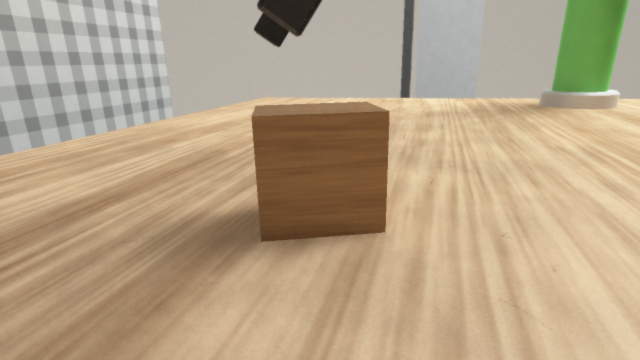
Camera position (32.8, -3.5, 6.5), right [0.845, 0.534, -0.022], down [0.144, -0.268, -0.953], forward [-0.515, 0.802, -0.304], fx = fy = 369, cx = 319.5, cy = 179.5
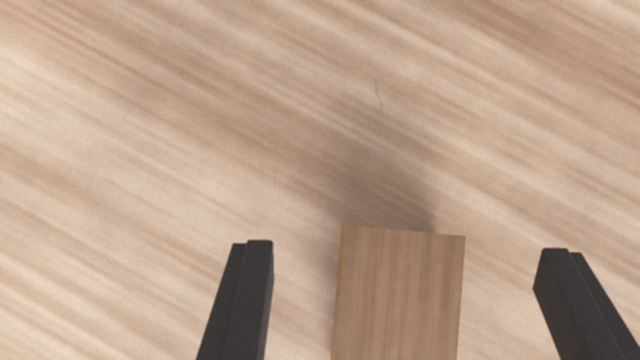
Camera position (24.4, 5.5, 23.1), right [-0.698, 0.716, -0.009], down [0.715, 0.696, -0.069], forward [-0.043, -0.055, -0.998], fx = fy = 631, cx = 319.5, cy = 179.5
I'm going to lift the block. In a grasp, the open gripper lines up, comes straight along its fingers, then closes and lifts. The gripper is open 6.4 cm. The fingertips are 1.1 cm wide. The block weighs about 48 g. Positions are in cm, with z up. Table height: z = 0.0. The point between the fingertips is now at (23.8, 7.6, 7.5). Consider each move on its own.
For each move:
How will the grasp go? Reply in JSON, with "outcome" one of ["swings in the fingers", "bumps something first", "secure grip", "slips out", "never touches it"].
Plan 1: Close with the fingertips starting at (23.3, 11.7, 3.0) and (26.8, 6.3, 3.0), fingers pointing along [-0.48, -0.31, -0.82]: {"outcome": "secure grip"}
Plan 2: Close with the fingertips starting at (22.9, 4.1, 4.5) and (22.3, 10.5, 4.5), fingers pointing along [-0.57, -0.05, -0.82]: {"outcome": "slips out"}
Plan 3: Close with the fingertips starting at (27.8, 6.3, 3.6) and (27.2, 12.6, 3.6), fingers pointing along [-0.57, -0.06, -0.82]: {"outcome": "slips out"}
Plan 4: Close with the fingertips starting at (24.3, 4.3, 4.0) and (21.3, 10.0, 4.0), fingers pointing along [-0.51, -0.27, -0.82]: {"outcome": "secure grip"}
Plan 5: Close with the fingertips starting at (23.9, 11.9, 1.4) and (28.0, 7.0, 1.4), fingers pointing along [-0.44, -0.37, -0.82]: {"outcome": "secure grip"}
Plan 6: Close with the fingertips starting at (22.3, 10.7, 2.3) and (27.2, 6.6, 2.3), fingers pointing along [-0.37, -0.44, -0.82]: {"outcome": "secure grip"}
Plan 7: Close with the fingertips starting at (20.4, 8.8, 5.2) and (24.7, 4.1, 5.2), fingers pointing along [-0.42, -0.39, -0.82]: {"outcome": "never touches it"}
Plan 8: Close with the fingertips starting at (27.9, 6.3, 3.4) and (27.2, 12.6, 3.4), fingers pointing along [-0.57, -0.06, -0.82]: {"outcome": "slips out"}
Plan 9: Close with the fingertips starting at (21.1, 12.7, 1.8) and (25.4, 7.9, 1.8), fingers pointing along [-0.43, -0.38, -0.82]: {"outcome": "bumps something first"}
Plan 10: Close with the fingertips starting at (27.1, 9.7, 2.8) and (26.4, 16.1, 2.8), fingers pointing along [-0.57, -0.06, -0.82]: {"outcome": "bumps something first"}
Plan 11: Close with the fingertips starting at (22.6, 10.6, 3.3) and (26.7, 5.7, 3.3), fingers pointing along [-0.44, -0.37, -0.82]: {"outcome": "secure grip"}
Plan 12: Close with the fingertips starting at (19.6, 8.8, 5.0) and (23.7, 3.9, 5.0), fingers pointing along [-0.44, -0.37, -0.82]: {"outcome": "never touches it"}
